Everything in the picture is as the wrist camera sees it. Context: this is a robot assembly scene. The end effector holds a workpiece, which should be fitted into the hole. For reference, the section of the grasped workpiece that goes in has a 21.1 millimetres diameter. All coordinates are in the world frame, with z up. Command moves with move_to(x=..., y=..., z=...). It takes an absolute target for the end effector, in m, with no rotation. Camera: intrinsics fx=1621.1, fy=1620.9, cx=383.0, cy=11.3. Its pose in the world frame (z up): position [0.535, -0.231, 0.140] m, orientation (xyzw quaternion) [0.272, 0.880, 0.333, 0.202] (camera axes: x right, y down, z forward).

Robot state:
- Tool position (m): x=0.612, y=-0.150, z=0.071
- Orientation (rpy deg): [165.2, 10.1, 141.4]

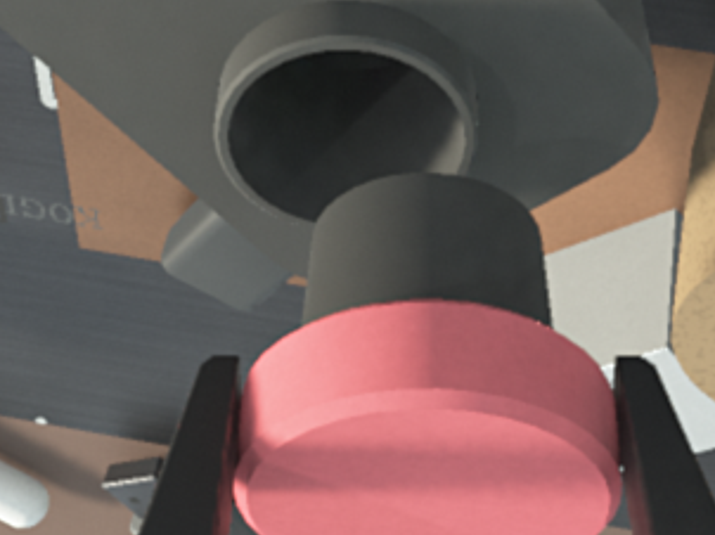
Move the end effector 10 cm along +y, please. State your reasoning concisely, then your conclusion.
Now at x=0.612, y=-0.150, z=0.071
Move by x=0.000, y=0.100, z=0.000
x: 0.612 + 0.000 = 0.612
y: -0.150 + 0.100 = -0.050
z: 0.071 + 0.000 = 0.071
Answer: move_to(x=0.612, y=-0.050, z=0.071)
